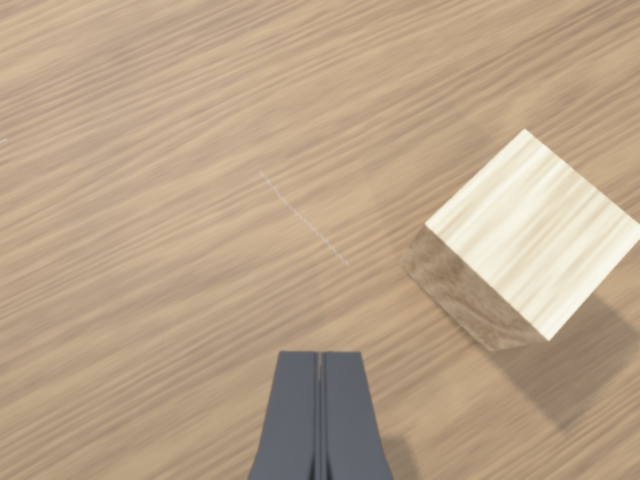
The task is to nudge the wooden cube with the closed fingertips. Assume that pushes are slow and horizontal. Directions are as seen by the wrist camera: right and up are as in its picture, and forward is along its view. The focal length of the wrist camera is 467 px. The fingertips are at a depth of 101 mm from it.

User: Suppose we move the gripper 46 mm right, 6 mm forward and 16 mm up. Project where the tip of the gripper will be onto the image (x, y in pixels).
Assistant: [521, 299]

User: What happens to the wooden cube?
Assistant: It slides, and turns counterclockwise by about 30° (seen from above).
